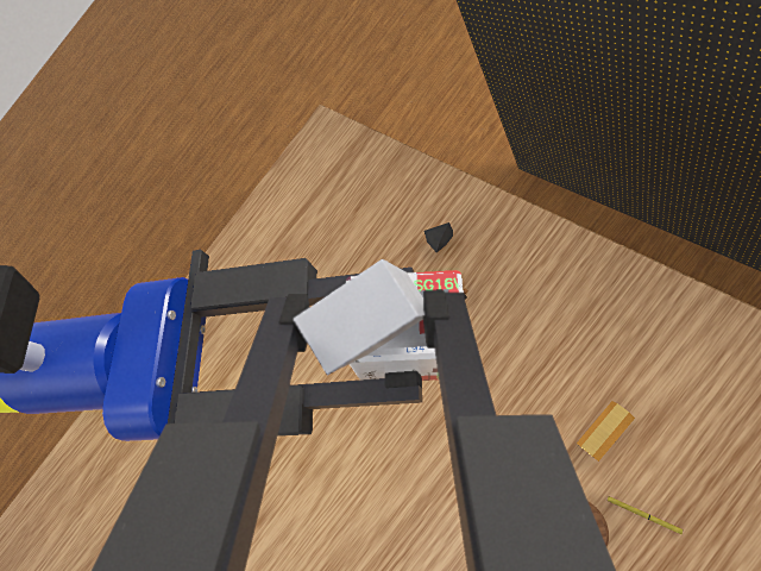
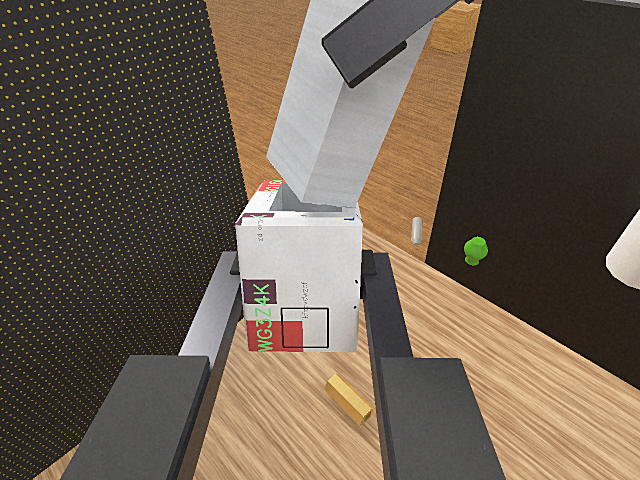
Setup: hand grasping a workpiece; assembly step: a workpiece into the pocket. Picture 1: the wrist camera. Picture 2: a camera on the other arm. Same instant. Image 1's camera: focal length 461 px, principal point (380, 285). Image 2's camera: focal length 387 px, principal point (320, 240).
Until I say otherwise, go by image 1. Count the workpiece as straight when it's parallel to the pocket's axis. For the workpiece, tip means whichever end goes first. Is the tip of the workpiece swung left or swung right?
It's swung right.

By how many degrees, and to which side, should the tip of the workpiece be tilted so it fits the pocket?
9° to the left

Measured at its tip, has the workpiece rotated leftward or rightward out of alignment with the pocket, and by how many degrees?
Rightward, 9°

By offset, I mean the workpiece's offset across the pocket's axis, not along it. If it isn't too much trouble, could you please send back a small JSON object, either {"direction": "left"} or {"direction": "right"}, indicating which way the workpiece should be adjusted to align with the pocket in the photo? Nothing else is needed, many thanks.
{"direction": "right"}

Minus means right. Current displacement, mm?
7.4 mm

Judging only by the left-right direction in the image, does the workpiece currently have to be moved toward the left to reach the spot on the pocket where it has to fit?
No

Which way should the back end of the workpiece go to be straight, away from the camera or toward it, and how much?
Away from the camera, 19 degrees.

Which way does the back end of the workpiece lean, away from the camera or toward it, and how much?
Toward the camera, 19 degrees.

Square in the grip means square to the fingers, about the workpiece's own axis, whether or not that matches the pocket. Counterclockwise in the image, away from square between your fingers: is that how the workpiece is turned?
Yes

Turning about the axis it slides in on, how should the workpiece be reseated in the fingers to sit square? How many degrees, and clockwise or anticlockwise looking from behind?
31 degrees clockwise

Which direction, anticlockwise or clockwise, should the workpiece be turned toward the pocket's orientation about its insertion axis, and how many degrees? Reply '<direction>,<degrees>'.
clockwise,29

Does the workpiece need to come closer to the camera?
Yes.
